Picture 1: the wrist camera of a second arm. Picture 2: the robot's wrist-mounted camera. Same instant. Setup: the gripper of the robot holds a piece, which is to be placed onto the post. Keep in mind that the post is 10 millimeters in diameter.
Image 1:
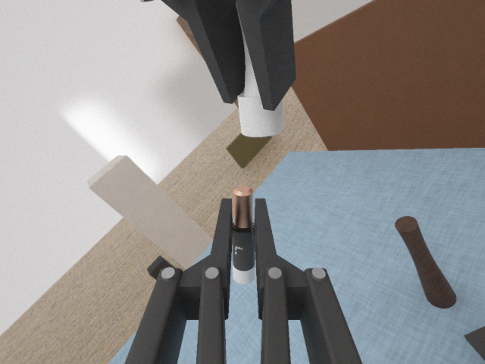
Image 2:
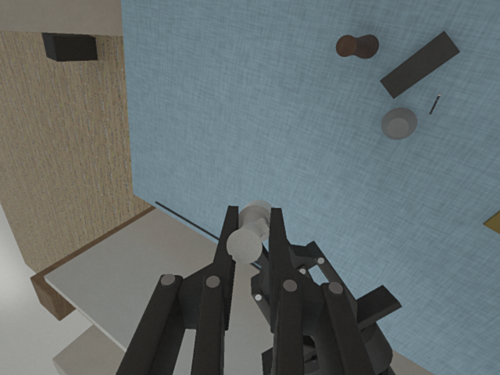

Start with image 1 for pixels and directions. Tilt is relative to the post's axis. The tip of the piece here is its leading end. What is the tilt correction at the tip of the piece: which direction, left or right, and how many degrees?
Left, 5°
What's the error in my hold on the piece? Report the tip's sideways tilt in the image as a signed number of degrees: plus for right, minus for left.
5°
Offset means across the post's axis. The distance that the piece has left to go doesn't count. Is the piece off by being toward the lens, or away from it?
Away from the lens, 4.0 mm.
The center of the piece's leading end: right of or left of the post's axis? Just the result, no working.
right
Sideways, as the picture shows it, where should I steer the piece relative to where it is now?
Further left
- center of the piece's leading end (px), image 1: (262, 131)
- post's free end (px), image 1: (242, 188)
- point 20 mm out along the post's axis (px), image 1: (242, 151)
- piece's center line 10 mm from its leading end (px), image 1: (260, 109)
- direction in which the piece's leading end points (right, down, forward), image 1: [0.10, 0.89, 0.44]
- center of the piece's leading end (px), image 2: (258, 216)
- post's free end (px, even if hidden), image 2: (251, 221)
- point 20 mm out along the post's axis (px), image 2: (249, 227)
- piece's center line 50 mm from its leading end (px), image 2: (244, 245)
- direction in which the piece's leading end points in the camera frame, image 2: [0.14, -0.11, 0.98]
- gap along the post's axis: 2.85 cm
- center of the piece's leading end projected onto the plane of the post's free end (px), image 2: (260, 209)
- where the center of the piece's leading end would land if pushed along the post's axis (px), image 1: (261, 185)
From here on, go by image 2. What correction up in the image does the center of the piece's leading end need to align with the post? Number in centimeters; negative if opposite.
-0.81
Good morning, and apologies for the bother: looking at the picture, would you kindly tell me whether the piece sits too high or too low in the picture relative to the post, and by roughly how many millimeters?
Too high, by 8.1 mm
